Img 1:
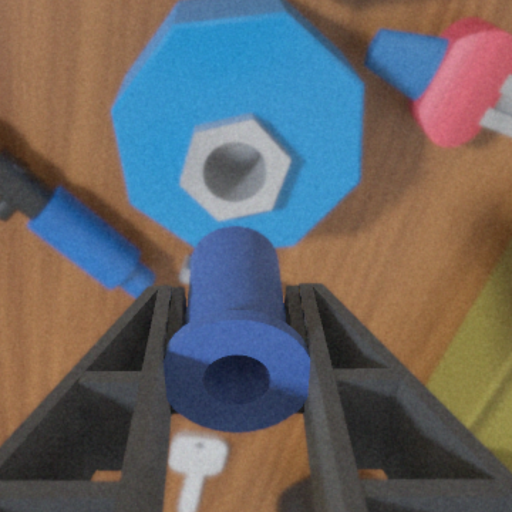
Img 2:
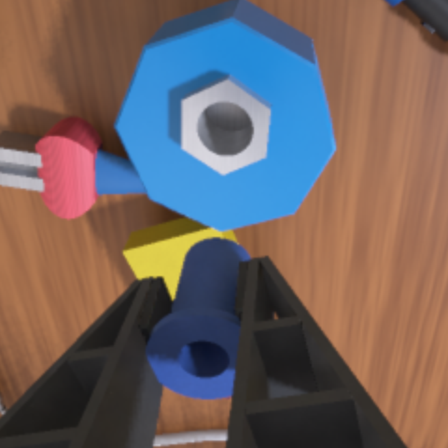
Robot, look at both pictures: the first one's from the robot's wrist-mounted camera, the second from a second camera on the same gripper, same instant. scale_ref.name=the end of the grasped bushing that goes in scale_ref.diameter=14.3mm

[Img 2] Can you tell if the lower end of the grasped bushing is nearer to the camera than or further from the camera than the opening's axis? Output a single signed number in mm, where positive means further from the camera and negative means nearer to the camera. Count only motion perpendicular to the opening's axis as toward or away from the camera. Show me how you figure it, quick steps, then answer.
Img 2: tip at (218, 266), opening at (225, 129)
Img 1: tip at (234, 264), opening at (234, 172)
Let g be the gap along the axis, d the offset away from img 2's camera, and s the offset to the right in img 2
s ≈ 5.2 mm
In img 2 it looks 26.8 mm out along the axis: 0.37 g + 0.93 d - 0.04 s = 26.8
In img 1 it looks 14.6 mm out along the axis: 0.41 g - 0.79 d - 0.45 s = 14.6
Solving: g = 55.1 mm, d = 7.1 mm
Final answer: 7.1
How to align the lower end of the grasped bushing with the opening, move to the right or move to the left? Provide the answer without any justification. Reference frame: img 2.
Left
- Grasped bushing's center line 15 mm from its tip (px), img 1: (235, 321)
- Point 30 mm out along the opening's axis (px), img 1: (239, 233)
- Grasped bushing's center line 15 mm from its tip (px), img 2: (211, 313)
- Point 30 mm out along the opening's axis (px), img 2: (213, 177)
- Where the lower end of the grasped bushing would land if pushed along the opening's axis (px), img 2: (238, 156)
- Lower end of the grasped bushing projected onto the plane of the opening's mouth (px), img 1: (227, 139)
